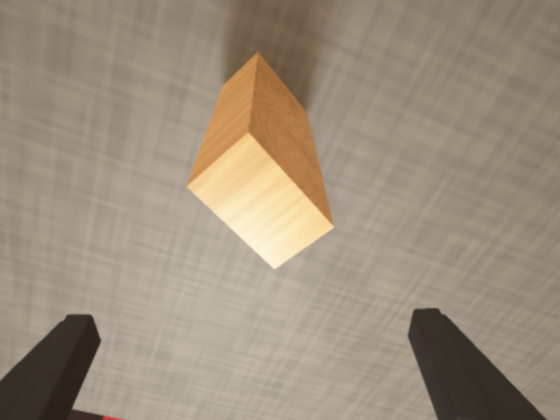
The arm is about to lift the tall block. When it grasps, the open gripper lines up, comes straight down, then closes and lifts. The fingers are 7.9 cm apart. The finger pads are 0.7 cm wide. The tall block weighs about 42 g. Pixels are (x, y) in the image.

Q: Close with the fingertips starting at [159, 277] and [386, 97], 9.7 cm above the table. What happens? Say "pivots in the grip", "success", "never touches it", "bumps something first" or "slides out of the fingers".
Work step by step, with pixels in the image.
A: Way in: clear.
The fingers overlap it by 0.5 cm from their tips.
Width at the pads: 2.0 cm
Once gripped, the pads press on it head-on.
Weight: about 42 g
Center of mass: [264, 138], 0.1 cm horizontally from the middle of where it's gripped
The pads can hold that.
Answer: success
